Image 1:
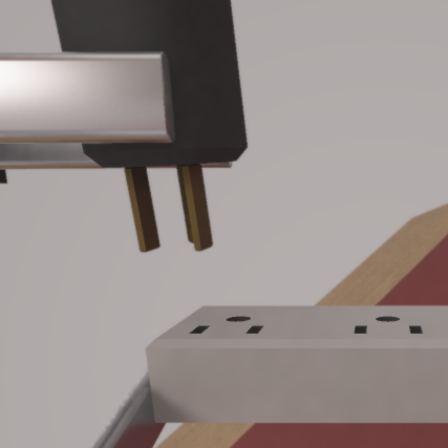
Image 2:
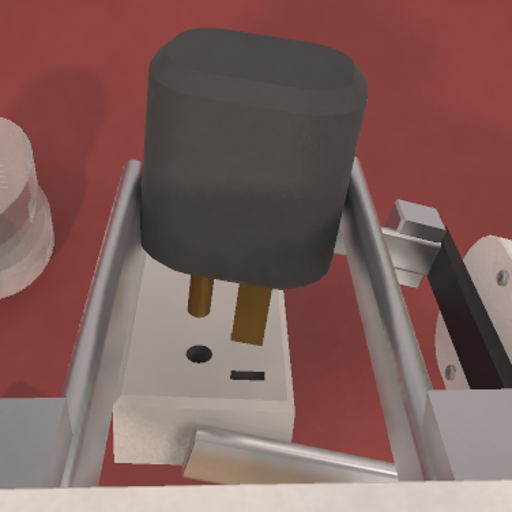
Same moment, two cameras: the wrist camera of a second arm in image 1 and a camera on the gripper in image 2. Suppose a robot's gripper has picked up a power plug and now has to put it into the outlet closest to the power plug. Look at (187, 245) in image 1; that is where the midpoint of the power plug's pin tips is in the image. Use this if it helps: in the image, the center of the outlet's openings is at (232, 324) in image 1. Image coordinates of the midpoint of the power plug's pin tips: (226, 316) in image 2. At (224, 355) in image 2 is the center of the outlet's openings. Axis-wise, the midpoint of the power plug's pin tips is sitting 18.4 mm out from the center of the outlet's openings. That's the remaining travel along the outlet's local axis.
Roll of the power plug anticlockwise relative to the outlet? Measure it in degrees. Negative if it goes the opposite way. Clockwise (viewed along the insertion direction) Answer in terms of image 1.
-8
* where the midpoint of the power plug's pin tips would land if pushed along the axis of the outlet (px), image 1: (195, 324)
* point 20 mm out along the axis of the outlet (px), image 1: (225, 238)
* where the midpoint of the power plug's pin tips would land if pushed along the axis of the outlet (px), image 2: (222, 383)
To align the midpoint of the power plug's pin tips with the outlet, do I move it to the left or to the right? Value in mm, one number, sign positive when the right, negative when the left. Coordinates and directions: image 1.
8
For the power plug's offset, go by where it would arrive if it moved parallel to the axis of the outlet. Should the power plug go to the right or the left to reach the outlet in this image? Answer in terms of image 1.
The right
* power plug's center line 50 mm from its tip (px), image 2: (256, 96)
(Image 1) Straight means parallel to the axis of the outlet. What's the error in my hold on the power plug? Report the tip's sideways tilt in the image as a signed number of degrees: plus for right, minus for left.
3°
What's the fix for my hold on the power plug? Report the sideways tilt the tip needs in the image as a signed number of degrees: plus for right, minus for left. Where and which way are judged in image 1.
-3°
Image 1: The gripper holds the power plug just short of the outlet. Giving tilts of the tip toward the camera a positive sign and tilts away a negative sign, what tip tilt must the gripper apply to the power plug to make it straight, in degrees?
+2°
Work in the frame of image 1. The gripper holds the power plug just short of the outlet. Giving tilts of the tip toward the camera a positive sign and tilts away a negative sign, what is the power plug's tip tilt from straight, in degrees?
-2°
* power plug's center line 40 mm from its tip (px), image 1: (155, 47)
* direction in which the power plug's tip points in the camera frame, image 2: [-0.11, 0.85, 0.51]
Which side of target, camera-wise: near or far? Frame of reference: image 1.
Far.
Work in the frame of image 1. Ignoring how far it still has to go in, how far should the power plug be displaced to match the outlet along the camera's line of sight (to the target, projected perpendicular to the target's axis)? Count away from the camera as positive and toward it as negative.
-3 mm
